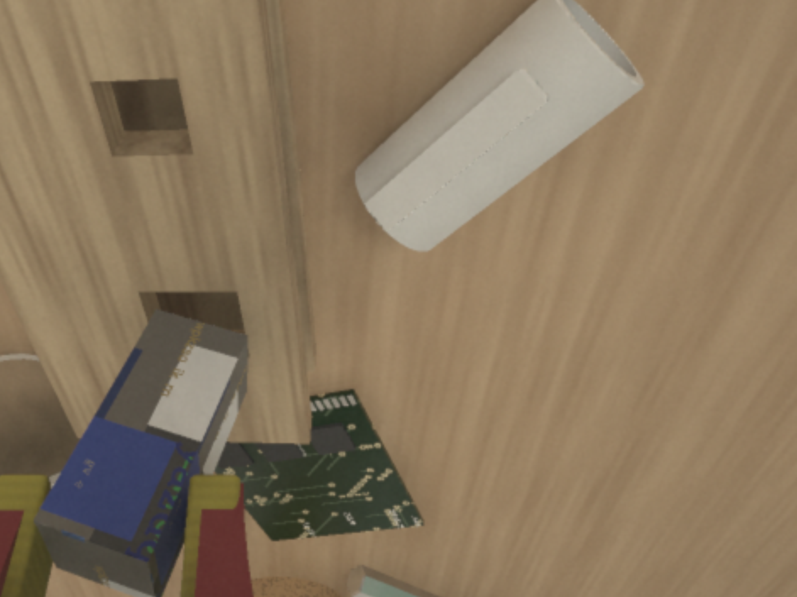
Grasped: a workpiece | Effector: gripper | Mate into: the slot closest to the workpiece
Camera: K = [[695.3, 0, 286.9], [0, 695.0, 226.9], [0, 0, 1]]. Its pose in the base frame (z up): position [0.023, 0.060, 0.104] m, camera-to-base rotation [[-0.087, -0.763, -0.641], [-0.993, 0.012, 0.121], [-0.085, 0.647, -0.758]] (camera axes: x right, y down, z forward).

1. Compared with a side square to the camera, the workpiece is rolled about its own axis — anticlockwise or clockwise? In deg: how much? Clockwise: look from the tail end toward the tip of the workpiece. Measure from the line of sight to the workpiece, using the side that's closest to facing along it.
anticlockwise, 17°

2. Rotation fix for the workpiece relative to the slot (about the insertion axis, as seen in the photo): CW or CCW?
CCW

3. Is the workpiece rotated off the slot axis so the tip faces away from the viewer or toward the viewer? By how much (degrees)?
toward, 6°

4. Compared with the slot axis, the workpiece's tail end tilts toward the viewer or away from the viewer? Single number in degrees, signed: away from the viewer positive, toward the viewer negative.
6

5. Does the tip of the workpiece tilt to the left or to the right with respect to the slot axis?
right

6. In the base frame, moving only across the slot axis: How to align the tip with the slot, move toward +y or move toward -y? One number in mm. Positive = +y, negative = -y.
1.8

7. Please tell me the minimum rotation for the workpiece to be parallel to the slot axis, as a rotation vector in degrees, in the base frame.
[13, 2, 0]

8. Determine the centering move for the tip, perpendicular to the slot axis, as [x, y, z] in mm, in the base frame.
[1.5, 1.8, 0.0]

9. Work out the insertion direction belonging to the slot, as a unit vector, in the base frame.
[0.00, 0.00, -1.00]

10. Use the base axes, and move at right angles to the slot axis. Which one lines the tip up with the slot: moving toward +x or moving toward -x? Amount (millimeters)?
+x, 1.5 mm

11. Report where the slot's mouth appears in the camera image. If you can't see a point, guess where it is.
[195, 325]

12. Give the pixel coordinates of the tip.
[203, 350]

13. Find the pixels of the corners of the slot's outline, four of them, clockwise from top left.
[137, 291], [237, 291], [249, 357], [158, 356]

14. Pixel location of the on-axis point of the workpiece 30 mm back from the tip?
[118, 524]

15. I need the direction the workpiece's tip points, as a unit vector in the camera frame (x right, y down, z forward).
[0.30, -0.66, 0.69]

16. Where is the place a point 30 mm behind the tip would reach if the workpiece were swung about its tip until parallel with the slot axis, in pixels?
[163, 528]

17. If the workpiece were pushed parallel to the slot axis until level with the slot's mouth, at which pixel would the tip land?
[207, 331]
